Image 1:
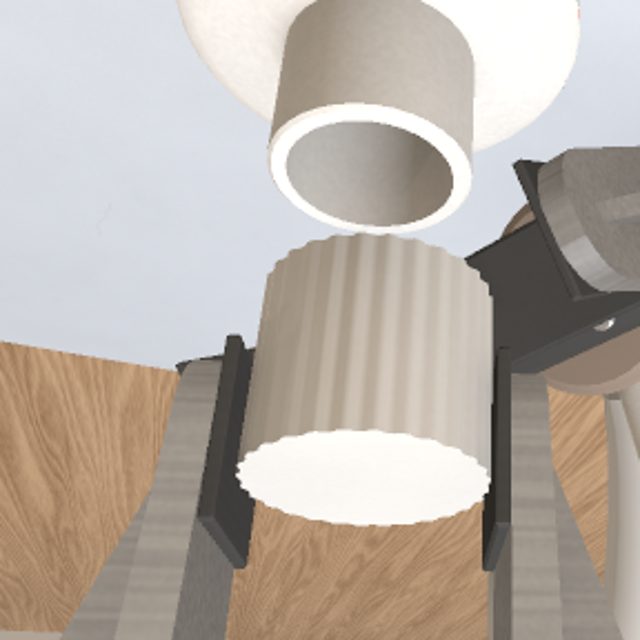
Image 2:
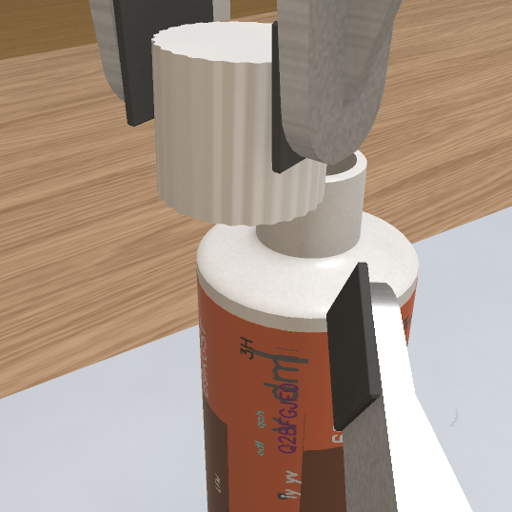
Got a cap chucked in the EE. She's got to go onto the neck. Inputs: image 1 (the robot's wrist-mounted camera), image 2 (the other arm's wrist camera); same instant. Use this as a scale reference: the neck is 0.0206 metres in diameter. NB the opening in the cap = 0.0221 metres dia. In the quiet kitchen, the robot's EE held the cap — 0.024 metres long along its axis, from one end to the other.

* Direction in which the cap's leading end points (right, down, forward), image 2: [-0.04, 0.87, 0.49]
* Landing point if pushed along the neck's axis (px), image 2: (241, 198)
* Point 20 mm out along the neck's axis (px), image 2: (316, 49)
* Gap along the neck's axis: 1.8 mm
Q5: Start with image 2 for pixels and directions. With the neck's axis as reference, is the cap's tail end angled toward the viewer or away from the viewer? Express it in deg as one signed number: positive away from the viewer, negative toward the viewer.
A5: 2
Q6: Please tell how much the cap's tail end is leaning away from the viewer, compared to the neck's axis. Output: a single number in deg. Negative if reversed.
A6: 2
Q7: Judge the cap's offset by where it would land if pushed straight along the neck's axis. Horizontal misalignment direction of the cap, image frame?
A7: left
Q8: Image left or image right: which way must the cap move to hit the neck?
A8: Image right
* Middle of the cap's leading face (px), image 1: (381, 301)
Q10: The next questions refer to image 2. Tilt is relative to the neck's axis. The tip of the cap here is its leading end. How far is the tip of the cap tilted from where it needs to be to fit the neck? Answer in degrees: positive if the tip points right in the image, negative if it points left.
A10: -2°
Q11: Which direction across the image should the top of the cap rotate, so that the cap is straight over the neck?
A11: Left
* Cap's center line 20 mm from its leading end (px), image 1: (369, 451)
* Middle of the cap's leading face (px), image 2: (241, 188)
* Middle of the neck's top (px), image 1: (371, 177)
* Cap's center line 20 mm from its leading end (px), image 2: (244, 65)
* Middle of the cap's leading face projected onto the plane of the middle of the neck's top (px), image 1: (382, 288)
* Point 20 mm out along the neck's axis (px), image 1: (355, 349)
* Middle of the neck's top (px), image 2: (311, 157)
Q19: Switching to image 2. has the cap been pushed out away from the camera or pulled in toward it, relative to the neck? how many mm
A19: pulled in toward the camera, 17.7 mm
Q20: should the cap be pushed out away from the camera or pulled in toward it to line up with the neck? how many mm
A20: pushed out away from the camera, 17.7 mm
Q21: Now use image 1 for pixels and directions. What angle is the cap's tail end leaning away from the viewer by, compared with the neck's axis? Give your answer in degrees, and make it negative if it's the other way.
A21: -2
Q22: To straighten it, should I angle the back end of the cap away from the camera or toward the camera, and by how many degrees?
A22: Away from the camera, 2 degrees
